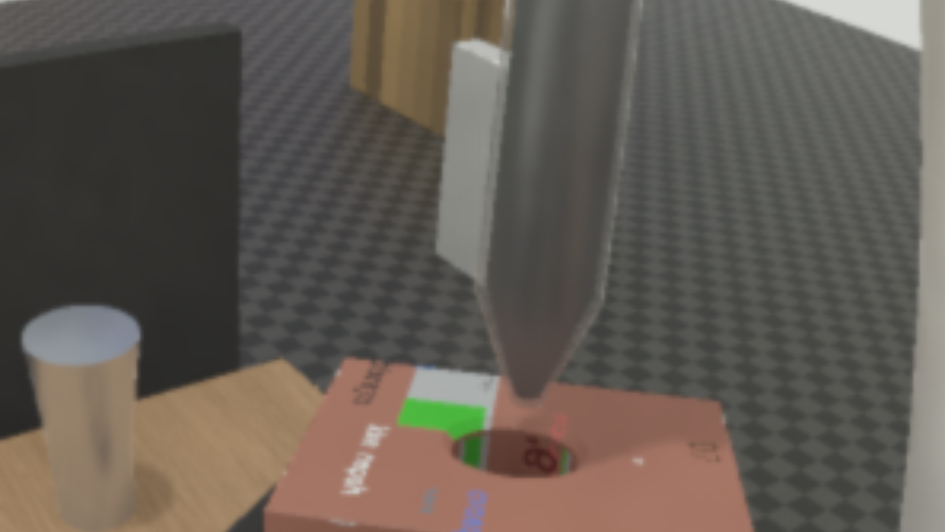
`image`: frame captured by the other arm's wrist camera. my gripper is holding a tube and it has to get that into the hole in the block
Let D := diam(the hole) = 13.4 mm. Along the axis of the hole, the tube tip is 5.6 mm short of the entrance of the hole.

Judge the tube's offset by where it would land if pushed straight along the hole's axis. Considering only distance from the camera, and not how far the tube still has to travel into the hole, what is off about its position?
It is too close to the camera
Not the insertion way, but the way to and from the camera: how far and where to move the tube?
2 mm farther from the camera
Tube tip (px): (526, 401)
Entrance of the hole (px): (515, 445)
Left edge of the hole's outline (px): (452, 437)
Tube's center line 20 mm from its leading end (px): (549, 209)
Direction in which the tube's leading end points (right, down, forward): [-0.11, 0.95, 0.30]
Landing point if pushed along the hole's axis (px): (520, 452)
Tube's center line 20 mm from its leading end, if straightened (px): (548, 209)
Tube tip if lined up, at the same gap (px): (521, 395)
